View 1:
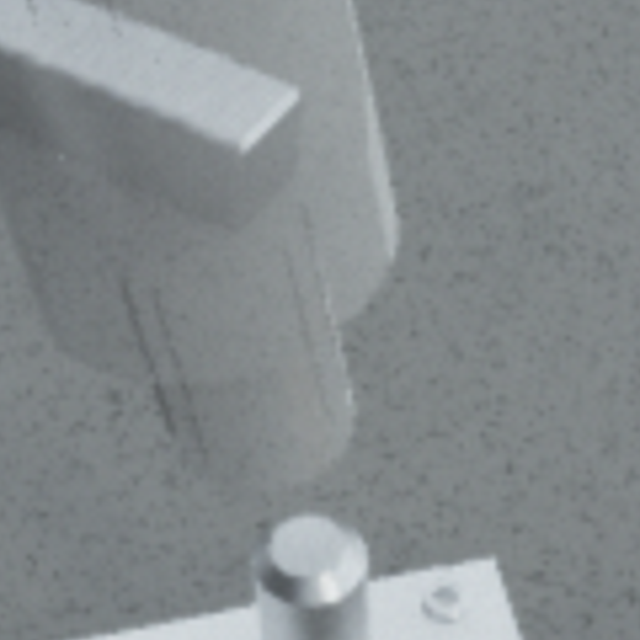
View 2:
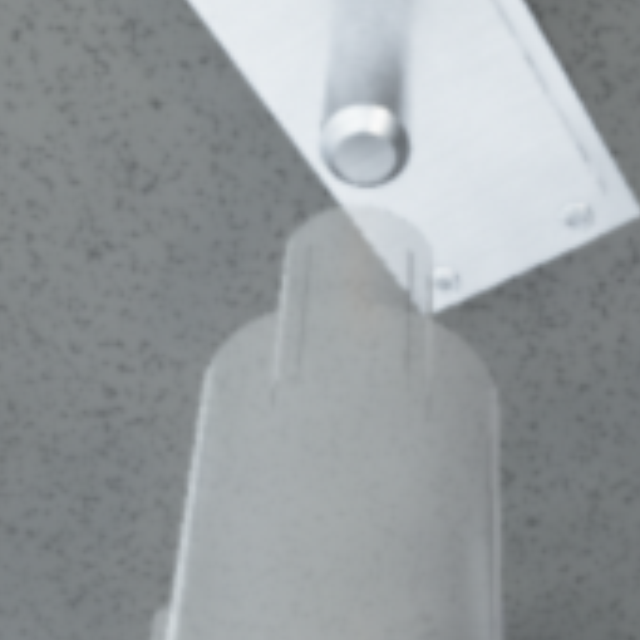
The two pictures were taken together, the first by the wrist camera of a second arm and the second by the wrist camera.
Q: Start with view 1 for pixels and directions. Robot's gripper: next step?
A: Tilt the held part's tail end 6 degrees right and 4 degrees to the near side, pivoting on its leading end. Move the held part 2.9 mm right and 1.5 mm to the near side. Then push it straight on.
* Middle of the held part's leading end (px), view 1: (263,429)
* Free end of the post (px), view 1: (307,546)
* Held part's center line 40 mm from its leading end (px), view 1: (163,84)
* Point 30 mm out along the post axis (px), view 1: (286,339)
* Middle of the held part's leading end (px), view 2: (359,260)
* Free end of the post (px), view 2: (364,157)
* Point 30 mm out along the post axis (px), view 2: (356,310)
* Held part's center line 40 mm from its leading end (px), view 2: (342,539)
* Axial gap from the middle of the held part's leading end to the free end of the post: 16.6 mm
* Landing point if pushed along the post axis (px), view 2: (363,180)
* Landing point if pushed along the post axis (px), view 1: (277,537)
